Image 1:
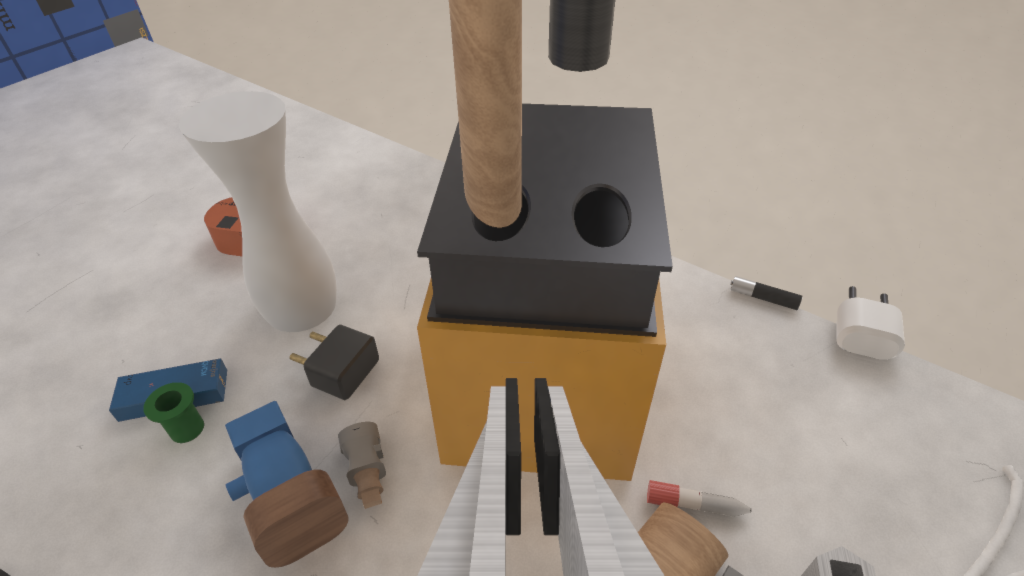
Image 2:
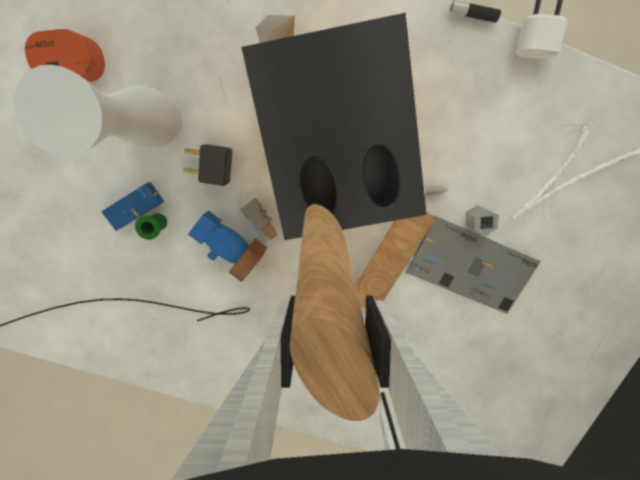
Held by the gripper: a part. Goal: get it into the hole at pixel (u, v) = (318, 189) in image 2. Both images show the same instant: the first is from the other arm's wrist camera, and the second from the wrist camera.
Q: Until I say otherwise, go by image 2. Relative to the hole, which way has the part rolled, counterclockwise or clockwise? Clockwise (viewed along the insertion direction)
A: Counterclockwise

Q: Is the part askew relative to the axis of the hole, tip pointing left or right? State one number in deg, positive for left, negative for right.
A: 1

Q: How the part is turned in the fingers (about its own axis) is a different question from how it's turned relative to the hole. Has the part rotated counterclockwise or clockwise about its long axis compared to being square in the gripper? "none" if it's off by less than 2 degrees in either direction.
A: Counterclockwise

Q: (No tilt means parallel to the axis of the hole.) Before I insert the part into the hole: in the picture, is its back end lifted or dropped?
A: Dropped

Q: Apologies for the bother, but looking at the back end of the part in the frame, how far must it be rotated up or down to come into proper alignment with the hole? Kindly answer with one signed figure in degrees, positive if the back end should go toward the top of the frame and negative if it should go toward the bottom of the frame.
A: +2°

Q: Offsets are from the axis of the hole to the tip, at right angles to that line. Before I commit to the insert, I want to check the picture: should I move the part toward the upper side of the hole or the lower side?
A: Move it toward the upper side in the picture.

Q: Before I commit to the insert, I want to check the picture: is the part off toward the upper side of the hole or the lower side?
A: It's off toward the lower side in the picture.
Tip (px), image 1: (492, 193)
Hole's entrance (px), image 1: (501, 208)
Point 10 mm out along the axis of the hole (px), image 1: (500, 187)
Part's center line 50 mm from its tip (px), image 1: (486, 57)
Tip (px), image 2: (325, 232)
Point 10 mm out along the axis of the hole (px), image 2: (318, 191)
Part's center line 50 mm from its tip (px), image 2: (327, 266)
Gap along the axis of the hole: 23.5 mm
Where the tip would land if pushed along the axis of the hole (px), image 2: (324, 222)
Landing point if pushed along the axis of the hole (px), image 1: (494, 244)

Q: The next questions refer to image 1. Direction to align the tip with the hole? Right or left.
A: Right
